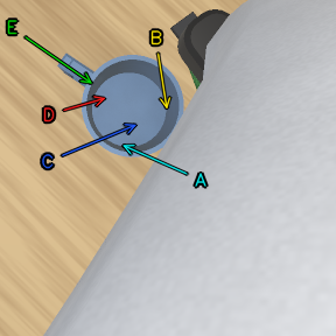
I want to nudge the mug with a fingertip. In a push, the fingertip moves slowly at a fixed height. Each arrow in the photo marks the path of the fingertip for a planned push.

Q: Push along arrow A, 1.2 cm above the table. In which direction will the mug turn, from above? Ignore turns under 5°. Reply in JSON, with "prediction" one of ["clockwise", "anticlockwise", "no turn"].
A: {"prediction": "clockwise"}
